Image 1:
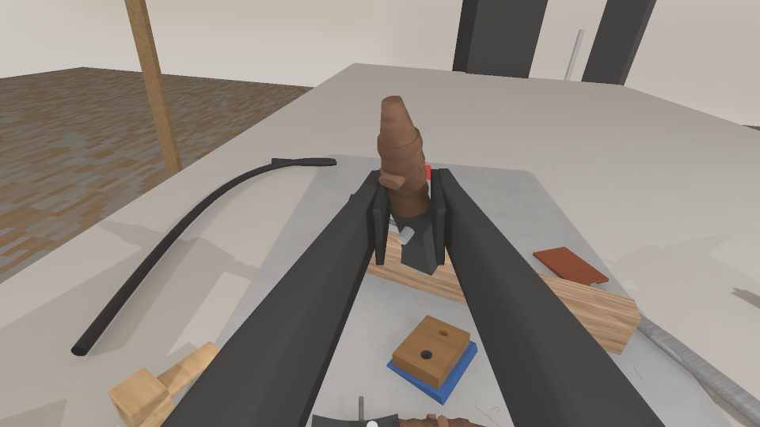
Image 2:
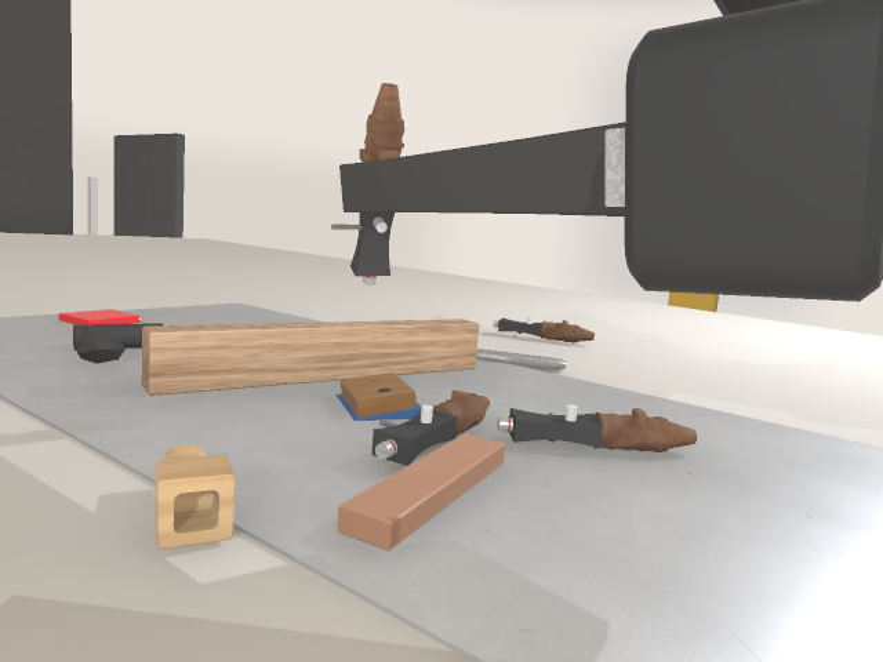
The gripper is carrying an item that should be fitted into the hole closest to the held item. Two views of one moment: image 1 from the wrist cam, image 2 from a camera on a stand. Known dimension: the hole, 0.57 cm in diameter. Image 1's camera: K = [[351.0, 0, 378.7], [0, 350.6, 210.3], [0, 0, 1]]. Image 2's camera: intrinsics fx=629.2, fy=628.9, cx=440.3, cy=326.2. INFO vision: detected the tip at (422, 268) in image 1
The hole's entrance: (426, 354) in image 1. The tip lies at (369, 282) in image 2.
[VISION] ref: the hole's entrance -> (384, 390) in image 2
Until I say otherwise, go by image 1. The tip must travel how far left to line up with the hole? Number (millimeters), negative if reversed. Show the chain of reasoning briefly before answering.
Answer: Tip at (422, 268), hole at (426, 354)
Gap along the axis ≈ 46.6 mm
Pushed straight in, it lands at (423, 350)
Its miss has a component of 3.3 px left
Scale that way ≈ 2.11 px/mm
Offset = 3.3 / 2.11 = 1.6 mm
Final answer: -1.6
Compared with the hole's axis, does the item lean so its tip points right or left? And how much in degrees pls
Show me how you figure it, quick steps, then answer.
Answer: Tip at (422, 268)
50 mm back along its center line: (405, 178)
If it were straight, that would be at (422, 154)
The difference has a component of 15.3 px left
At about 2.87 px/mm, that's 15.3 / 2.87 = 5.3 mm
Its back end leans asin(5.3 / 50) = 6° that way, so its tip points right
Final answer: 6 degrees right
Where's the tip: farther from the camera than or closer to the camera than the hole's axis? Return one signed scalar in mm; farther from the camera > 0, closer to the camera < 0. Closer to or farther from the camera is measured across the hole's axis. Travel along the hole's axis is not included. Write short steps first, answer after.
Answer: Image 1: tip at (422, 268), hole at (426, 354)
Image 2: tip at (369, 282), hole at (384, 390)
Let g be the gap along the axis, d the offset away from image 1's camera, and s the offset to the right in image 1
s ≈ -1.6 mm
In image 1 it looks 33.9 mm out along the axis: 0.69 g + 0.72 d = 33.9
In image 2 it looks 44.6 mm out along the axis: 0.95 g + 0.21 d + 0.21 s = 44.6
Solving: g = 46.8 mm, d = 2.2 mm
Final answer: 2.2
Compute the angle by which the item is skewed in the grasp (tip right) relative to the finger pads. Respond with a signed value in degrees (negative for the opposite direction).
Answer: 7
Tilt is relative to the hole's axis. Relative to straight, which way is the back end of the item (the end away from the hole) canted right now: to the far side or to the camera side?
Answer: Camera side
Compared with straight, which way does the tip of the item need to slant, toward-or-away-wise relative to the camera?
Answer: Toward the camera
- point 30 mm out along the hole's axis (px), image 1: (426, 303)
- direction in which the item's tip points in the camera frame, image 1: [0.19, 0.71, 0.67]
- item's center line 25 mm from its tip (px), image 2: (375, 225)
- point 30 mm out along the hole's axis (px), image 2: (378, 321)
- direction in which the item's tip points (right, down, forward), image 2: [-0.15, 0.86, 0.49]
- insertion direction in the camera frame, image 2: [0.05, 0.98, 0.21]
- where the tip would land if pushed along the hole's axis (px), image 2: (377, 390)
